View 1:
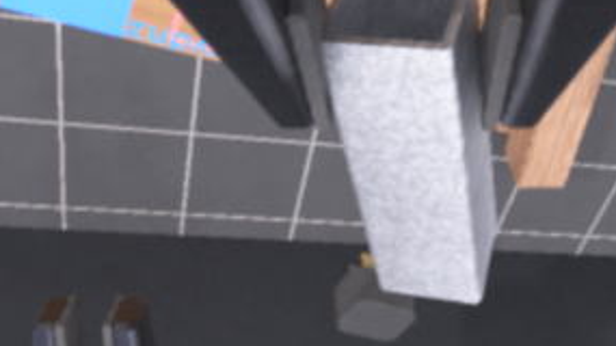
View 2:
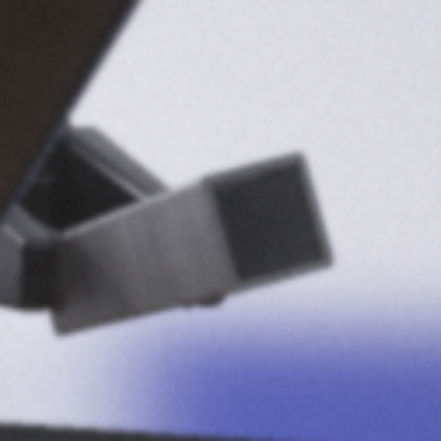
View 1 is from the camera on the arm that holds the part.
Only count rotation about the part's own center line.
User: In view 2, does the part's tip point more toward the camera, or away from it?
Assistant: Toward
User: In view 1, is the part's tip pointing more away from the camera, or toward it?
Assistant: Away
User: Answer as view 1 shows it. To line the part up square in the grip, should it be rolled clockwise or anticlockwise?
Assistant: Anticlockwise
